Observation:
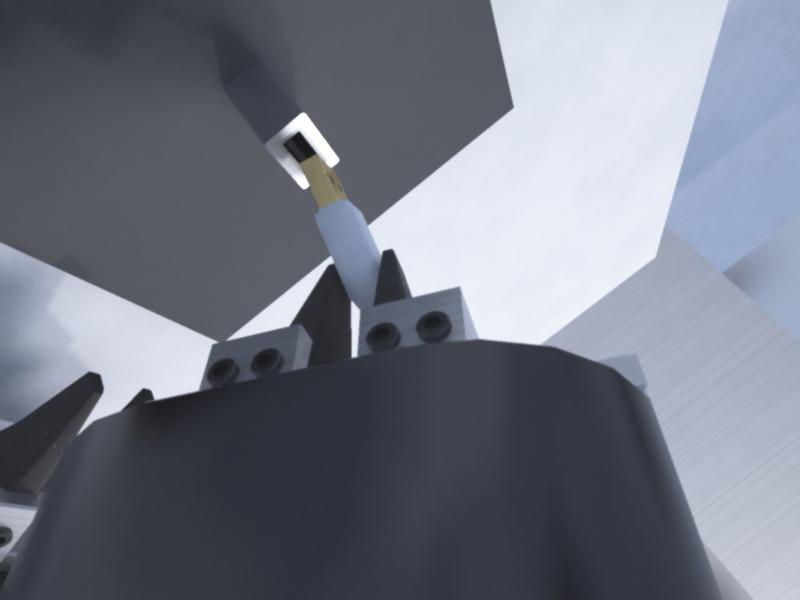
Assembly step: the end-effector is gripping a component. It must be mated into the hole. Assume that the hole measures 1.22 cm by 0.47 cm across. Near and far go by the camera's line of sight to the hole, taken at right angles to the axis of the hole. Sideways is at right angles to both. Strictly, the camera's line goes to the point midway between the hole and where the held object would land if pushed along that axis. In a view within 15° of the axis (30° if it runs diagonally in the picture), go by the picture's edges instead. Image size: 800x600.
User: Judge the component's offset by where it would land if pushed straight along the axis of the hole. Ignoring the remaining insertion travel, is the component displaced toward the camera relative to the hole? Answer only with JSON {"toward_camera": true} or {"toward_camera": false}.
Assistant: {"toward_camera": false}
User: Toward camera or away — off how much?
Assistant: 4.3 mm away from the camera.
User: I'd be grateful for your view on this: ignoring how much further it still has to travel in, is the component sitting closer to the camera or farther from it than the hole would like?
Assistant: farther
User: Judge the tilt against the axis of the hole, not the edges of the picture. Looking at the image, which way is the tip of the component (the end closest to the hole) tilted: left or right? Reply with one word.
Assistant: right
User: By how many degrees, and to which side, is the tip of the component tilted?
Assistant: 13° to the right
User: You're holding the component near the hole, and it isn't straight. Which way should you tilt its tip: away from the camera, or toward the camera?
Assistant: away
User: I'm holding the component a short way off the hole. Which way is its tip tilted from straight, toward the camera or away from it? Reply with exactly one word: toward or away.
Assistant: toward
